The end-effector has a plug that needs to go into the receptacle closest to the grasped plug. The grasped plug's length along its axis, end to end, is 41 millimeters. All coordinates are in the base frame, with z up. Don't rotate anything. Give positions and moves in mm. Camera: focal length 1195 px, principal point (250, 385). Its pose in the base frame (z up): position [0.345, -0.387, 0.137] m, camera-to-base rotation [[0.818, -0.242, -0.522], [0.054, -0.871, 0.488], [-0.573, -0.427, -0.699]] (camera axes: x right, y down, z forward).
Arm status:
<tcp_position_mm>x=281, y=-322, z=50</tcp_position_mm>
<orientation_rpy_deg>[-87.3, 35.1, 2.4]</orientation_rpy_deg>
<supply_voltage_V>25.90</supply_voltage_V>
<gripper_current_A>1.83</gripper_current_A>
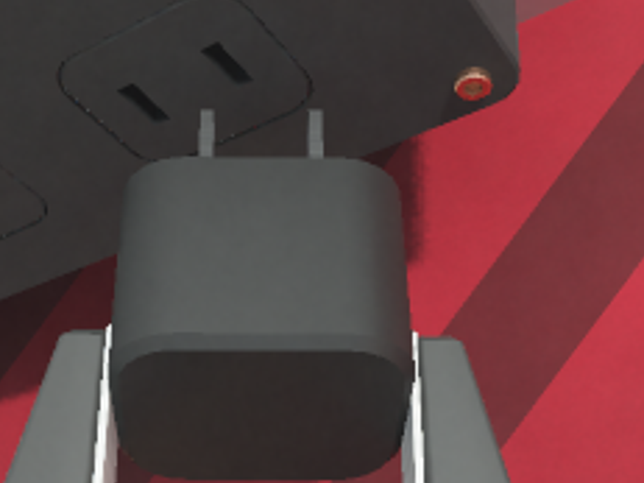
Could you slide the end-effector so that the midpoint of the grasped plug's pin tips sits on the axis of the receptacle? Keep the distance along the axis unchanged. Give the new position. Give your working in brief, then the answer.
Now at x=281, y=-322, z=50
Move by x=-7, y=0, z=7
x: 281 - 7 = 274
y: -322 + 0 = -322
z: 50 + 7 = 57
Final answer: x=274, y=-322, z=57
